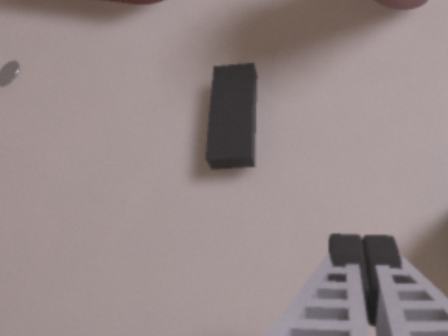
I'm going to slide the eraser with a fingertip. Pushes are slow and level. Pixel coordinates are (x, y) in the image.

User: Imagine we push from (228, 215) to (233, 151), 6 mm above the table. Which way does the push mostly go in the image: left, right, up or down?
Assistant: up

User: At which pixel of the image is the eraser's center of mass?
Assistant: (233, 114)

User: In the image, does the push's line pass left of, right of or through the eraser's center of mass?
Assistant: Through it

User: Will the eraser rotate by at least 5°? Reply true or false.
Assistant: false
